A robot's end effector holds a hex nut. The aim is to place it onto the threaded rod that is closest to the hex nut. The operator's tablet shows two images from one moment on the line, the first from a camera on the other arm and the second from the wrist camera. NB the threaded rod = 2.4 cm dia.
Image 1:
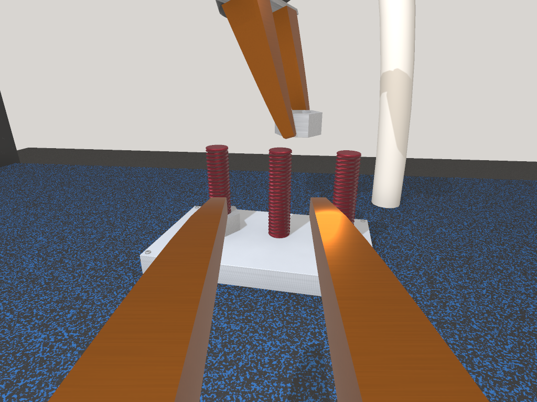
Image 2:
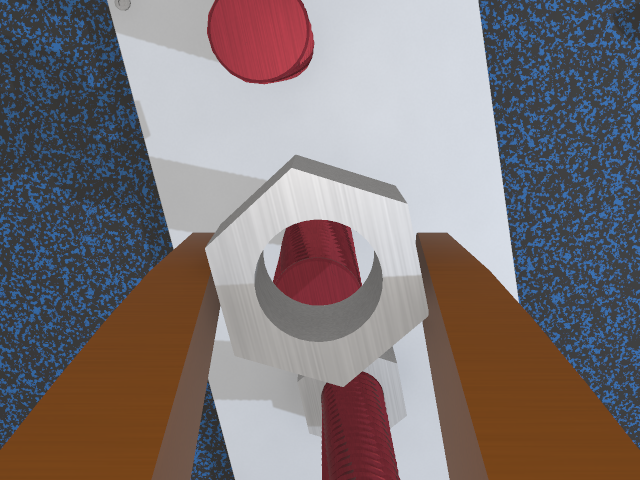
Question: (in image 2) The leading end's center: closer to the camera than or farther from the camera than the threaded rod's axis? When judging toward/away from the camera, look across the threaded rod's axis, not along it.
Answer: closer
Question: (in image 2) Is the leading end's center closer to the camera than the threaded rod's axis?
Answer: yes
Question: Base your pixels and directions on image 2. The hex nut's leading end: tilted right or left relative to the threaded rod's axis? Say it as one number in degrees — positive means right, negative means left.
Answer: 0
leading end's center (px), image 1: [297, 133]
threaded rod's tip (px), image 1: [280, 149]
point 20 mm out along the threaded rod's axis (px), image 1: [280, 129]
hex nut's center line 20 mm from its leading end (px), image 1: [298, 112]
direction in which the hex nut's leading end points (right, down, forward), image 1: [0.00, 0.93, 0.36]
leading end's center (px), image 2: [318, 253]
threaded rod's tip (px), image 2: [317, 302]
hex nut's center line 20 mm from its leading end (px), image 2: [318, 281]
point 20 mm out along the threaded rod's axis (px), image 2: [316, 333]
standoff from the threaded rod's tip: 17 mm
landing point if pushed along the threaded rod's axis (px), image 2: [318, 235]
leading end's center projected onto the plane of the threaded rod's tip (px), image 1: [297, 151]
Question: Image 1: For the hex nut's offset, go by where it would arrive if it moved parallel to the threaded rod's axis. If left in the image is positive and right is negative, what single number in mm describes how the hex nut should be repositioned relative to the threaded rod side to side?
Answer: +16 mm
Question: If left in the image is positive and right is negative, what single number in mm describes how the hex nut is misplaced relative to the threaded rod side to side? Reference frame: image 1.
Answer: -16 mm
